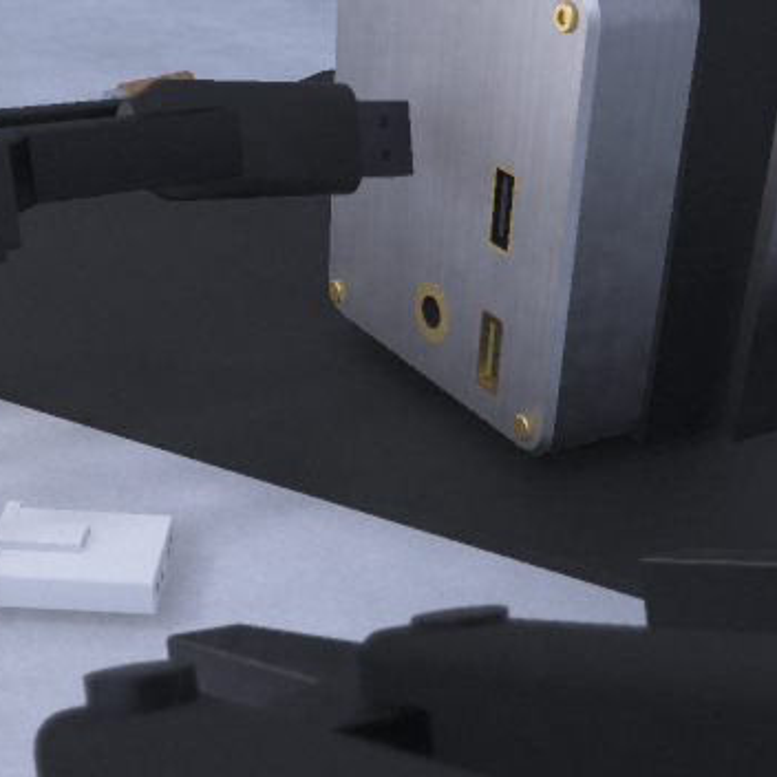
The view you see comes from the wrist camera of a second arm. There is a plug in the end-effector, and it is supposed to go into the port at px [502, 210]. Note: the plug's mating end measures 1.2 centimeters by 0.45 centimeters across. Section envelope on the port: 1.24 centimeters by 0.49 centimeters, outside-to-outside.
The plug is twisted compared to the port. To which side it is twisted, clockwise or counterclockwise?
Counterclockwise
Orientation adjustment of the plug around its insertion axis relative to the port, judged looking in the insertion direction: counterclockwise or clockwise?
clockwise
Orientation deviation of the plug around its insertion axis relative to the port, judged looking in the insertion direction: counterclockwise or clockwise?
counterclockwise
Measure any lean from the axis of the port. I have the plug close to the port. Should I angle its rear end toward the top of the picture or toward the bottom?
Bottom
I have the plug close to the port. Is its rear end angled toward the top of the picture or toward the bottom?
Top
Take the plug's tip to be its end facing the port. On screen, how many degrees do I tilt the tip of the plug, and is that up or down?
4.9°, up
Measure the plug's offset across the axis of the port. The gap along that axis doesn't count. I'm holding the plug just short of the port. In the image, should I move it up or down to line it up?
down
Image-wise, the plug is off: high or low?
High
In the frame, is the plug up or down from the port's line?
It's up from the line in the frame.
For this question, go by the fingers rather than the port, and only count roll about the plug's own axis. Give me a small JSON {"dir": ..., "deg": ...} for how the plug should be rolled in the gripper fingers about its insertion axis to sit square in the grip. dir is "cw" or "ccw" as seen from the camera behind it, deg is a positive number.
{"dir": "cw", "deg": 12.2}
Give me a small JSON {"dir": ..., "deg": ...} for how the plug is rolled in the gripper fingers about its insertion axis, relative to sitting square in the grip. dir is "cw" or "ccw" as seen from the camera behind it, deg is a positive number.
{"dir": "ccw", "deg": 12.2}
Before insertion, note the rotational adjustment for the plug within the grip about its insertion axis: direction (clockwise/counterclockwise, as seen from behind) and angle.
Clockwise, 12.2°
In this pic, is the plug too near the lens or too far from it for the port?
Too far
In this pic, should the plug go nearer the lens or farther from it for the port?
Nearer
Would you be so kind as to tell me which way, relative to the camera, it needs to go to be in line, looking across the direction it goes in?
Toward the camera
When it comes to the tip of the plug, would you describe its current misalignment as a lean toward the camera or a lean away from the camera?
Away
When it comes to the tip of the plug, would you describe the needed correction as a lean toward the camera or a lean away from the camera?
Toward
